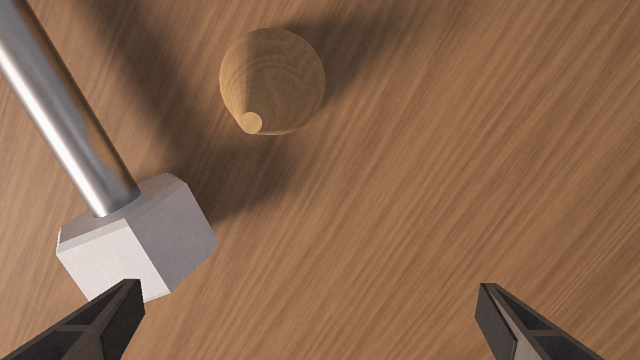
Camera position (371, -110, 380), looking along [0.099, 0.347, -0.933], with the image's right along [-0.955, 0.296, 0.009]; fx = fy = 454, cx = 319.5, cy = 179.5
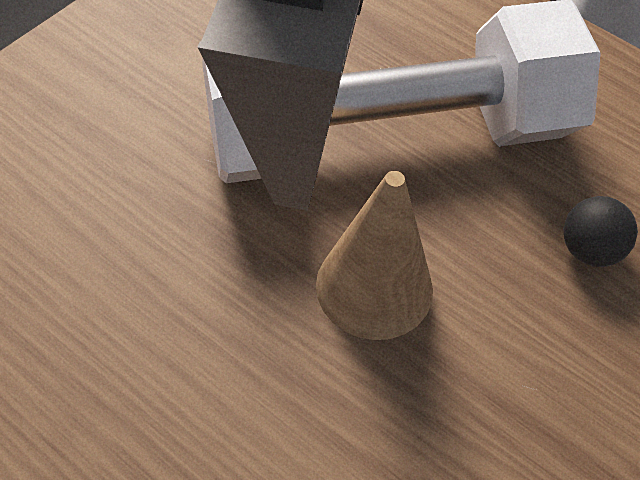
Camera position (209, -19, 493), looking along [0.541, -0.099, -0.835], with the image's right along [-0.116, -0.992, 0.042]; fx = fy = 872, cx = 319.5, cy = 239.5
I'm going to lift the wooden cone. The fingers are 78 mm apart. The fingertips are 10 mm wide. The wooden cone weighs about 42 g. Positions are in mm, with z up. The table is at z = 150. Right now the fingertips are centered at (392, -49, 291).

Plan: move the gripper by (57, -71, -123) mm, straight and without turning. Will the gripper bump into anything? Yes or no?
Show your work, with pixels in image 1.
Path of the gripper's tip: (311, 298) to (143, 35)
Height above the table: 141 mm to 18 mm
After 103 mm, a finger hits the wooden cone at (283, 103).
Answer: Yes

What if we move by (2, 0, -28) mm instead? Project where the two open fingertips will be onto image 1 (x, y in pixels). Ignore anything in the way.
(171, 240) and (438, 243)
